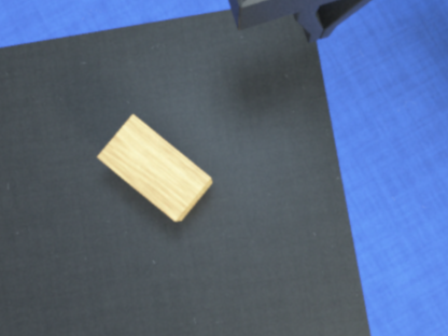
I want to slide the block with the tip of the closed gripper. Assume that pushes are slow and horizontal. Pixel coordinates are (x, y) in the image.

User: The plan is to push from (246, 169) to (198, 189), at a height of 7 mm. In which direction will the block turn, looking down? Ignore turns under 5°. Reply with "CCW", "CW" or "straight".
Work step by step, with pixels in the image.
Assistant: In the image, it goes mostly left.
The center of mass is at (158, 170).
The push's line passes below the center of mass.
Pushing left, below the center of mass, turns it clockwise.
Answer: CW
